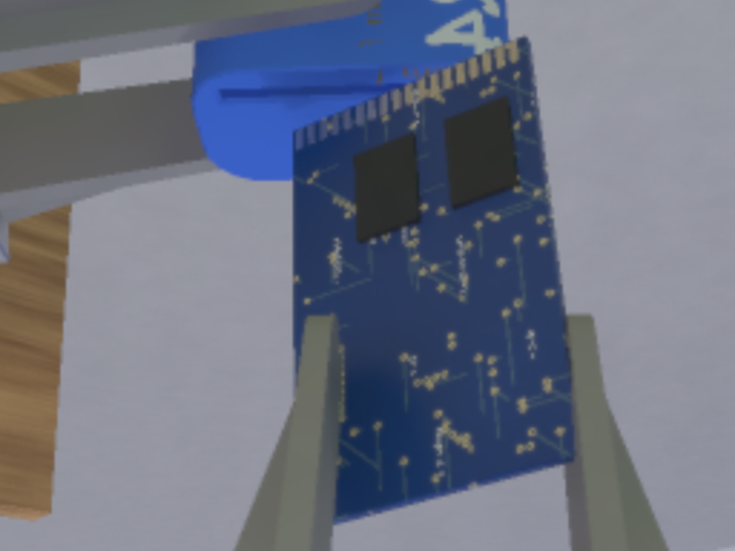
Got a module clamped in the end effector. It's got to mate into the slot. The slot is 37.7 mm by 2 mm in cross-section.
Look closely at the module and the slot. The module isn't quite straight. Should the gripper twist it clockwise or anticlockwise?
clockwise
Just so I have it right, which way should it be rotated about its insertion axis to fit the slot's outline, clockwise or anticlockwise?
Clockwise
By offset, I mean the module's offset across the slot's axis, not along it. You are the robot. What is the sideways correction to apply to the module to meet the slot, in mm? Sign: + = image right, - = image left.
-7.9 mm
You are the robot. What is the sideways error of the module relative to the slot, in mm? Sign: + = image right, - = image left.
+7.9 mm
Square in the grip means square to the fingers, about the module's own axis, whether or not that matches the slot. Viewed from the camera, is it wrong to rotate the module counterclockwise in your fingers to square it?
Yes
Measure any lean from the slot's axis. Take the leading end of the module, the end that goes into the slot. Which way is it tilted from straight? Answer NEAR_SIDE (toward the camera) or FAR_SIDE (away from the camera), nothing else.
FAR_SIDE
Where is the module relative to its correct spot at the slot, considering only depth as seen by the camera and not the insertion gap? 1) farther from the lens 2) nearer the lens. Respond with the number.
2
